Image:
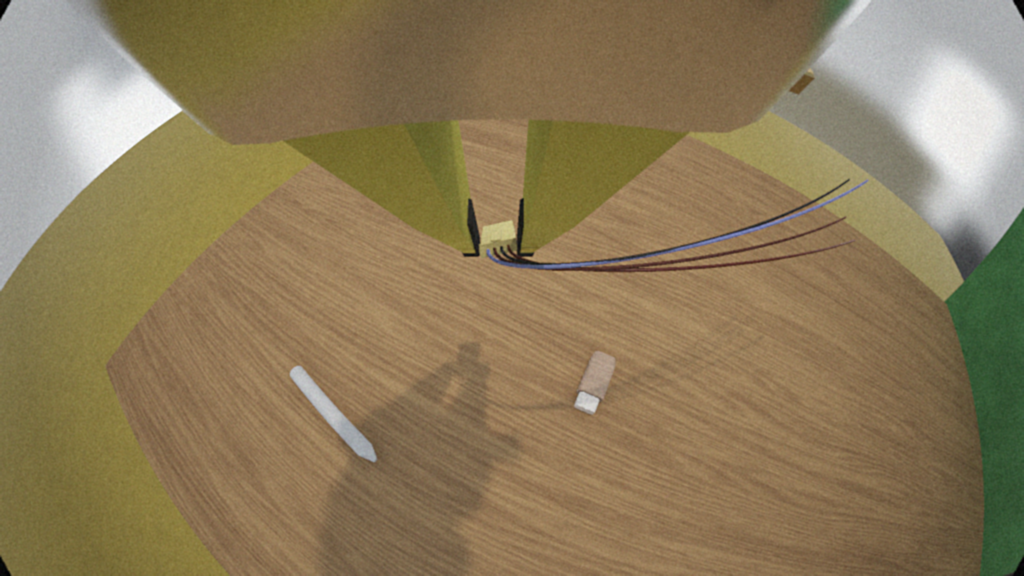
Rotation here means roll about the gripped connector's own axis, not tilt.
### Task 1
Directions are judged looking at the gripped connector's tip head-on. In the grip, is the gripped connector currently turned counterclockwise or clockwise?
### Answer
Clockwise

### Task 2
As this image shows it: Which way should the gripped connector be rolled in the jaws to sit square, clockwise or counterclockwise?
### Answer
Clockwise

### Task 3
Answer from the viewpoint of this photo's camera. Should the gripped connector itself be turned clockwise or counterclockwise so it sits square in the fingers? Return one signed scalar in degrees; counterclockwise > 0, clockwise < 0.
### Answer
-13

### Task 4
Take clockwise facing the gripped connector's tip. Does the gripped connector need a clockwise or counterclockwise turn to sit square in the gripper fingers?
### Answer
Counterclockwise

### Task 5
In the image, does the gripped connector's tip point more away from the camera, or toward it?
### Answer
Away
